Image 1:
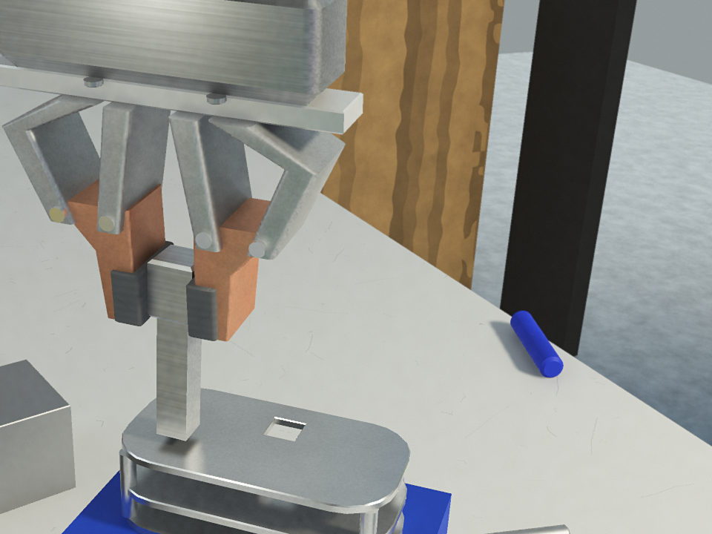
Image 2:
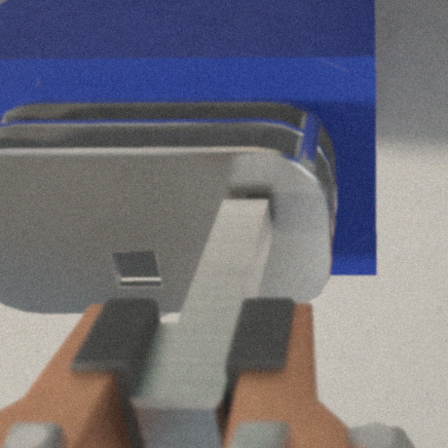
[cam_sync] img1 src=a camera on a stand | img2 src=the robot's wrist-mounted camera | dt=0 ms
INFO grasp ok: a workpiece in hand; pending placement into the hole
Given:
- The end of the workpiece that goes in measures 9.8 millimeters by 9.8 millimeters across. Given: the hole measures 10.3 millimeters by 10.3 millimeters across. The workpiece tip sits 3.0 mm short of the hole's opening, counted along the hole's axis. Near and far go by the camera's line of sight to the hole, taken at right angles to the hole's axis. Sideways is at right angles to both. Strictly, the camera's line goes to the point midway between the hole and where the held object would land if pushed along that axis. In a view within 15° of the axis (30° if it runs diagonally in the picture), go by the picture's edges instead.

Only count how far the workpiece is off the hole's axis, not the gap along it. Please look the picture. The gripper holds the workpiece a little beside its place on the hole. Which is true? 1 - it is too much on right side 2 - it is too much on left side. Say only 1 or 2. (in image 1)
2
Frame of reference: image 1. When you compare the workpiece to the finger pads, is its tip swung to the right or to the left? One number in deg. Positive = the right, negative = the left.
-1
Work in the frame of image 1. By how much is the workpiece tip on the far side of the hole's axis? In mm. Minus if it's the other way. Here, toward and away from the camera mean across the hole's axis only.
-4.3
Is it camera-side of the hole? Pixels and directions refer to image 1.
Yes.
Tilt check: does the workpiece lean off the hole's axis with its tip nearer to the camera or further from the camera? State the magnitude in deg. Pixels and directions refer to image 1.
Further, 1°
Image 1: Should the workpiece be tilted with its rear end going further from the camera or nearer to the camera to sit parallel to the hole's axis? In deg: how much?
Further, 1°
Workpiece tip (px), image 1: (178, 429)
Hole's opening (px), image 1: (284, 428)
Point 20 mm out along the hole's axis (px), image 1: (286, 373)
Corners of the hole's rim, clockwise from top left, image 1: (275, 417), (305, 423), (294, 440), (263, 433)
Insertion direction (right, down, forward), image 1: [-0.06, 0.92, 0.40]
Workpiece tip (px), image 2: (248, 218)
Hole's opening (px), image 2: (136, 270)
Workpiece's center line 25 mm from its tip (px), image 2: (225, 291)
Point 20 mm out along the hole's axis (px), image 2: (109, 328)
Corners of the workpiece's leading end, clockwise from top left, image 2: (223, 199), (268, 199), (272, 236), (228, 236)
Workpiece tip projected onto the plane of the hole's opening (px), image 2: (250, 210)
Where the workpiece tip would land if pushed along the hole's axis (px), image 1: (178, 437)
